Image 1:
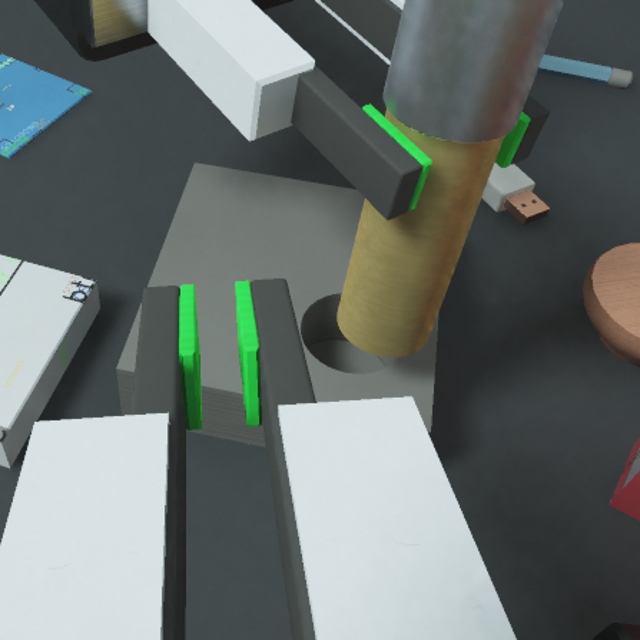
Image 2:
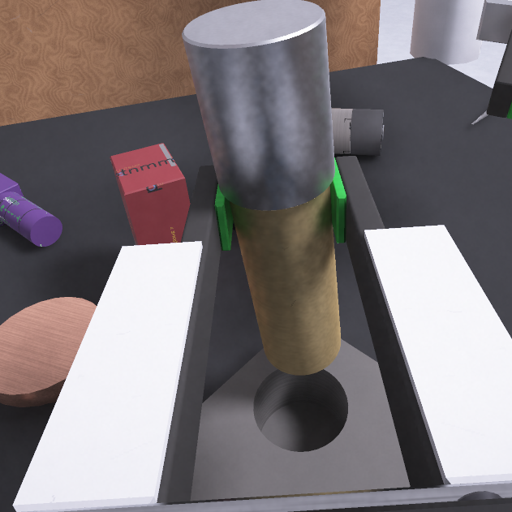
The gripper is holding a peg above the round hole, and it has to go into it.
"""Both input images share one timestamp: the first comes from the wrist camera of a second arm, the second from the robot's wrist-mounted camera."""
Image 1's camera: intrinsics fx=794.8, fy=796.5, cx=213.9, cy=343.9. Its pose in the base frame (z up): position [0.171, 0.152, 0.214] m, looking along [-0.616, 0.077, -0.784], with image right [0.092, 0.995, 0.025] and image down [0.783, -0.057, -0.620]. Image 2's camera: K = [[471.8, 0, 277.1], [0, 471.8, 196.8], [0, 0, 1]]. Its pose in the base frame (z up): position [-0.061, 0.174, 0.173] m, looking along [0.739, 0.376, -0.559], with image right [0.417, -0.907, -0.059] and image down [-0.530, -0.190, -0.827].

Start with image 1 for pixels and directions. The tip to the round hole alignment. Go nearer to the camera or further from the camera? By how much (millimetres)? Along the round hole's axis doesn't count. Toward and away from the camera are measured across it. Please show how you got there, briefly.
Image 1: tip at (383, 322), round hole at (352, 331)
Image 2: tip at (301, 340), round hole at (300, 404)
Let g be the gap along the axis, d the offset away from image 1's camera, and s the offset to the right in image 1
s ≈ 7.9 mm
In image 1 it looks 4.6 mm out along the axis: 0.65 g + 0.76 d - 0.02 s = 4.6
In image 2 it looks 19.6 mm out along the axis: 0.53 g - 0.56 d + 0.64 s = 19.6
Solving: g = 17.9 mm, d = -9.0 mm
So: Further, 9.0 mm
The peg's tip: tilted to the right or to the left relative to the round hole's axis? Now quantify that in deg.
0°
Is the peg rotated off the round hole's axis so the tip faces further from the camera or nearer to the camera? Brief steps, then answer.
Tip at (383, 322)
50 mm back along its center line: (429, 173)
If it were straight, that would be at (424, 183)
The difference has a component of 11.1 px further from the camera
At about 2.74 px/mm, that's 11.1 / 2.74 = 4.1 mm
Its tail end leans asin(4.1 / 50) = 5° that way, so its tip points nearer to the camera
So: Nearer
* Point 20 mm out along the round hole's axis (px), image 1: (363, 287)
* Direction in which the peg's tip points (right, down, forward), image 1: [-0.06, 0.68, 0.73]
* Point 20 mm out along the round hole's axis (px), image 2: (298, 367)
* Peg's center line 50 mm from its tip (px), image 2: (284, 228)
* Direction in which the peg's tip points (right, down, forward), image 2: [0.12, 0.79, 0.60]
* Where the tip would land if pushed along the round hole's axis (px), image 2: (303, 373)
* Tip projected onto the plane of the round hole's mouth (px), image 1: (372, 361)
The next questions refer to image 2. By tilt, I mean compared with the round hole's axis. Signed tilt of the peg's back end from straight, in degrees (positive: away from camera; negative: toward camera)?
-3°
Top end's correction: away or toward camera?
away
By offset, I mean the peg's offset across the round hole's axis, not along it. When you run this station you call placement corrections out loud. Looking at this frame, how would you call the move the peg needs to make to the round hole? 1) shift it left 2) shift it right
1
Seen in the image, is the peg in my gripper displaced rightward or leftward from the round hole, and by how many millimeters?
Rightward, 1.5 mm
